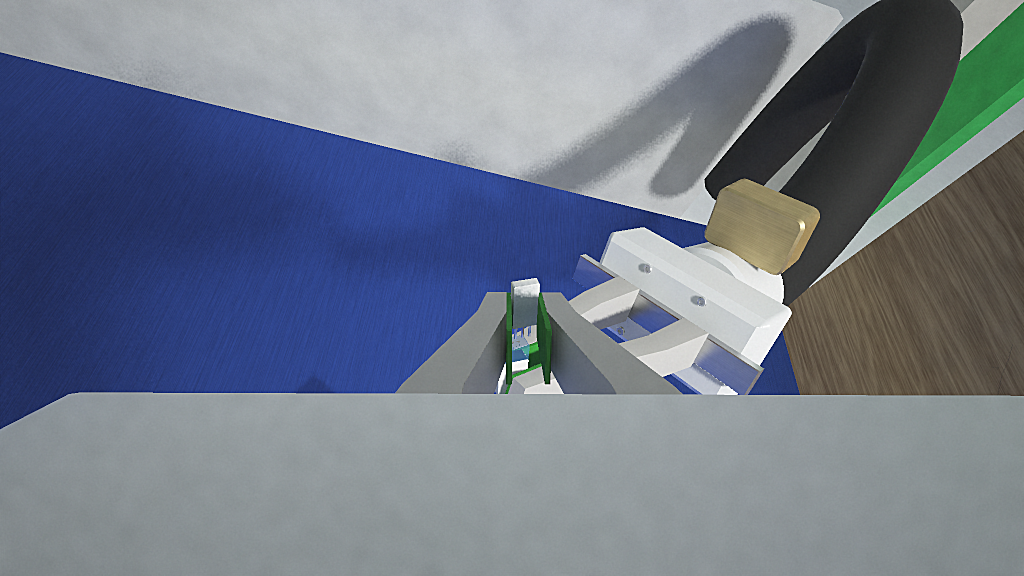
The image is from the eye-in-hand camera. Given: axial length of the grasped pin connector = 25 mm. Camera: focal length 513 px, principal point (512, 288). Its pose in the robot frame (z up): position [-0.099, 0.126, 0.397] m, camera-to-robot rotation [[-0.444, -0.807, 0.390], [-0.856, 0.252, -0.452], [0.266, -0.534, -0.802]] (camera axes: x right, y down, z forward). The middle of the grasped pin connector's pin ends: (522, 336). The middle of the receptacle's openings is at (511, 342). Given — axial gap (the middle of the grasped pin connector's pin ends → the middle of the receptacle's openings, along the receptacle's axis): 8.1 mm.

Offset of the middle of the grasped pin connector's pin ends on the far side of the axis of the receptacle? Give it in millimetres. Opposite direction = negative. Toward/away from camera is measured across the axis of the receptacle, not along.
-6.3
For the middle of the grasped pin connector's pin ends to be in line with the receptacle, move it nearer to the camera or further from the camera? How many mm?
6.3 mm further
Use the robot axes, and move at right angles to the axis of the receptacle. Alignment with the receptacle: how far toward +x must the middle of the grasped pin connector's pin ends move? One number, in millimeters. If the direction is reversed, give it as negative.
6.6
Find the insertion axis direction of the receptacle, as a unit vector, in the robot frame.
[-0.43, 0.00, -0.90]
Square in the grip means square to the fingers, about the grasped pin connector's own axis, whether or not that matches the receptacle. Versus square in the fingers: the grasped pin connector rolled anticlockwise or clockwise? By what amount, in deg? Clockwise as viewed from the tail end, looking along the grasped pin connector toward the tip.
16° anticlockwise
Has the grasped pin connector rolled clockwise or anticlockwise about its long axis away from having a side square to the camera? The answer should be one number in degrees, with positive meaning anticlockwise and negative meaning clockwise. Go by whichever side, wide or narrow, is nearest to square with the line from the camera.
20
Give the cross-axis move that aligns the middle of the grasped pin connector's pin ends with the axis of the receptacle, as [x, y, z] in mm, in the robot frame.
[6.6, -0.6, -3.1]
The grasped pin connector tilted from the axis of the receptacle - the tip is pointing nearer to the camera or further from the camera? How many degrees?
5° further
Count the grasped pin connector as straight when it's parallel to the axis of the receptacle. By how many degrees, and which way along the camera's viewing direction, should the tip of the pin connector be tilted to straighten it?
5° toward the camera
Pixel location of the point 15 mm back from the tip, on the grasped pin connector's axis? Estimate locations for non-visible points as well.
(524, 305)
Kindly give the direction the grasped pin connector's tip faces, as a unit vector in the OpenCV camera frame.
[-0.03, 0.77, 0.63]
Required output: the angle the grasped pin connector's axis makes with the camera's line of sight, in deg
45
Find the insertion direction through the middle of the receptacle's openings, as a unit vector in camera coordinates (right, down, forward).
[-0.05, 0.83, 0.56]
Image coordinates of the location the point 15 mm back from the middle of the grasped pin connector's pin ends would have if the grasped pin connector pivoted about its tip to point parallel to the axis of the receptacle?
(524, 302)
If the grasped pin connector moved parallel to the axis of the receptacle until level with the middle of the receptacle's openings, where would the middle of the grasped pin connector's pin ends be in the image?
(520, 354)
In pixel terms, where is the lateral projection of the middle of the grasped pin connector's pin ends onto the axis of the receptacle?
(513, 325)
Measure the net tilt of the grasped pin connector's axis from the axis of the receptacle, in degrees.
6
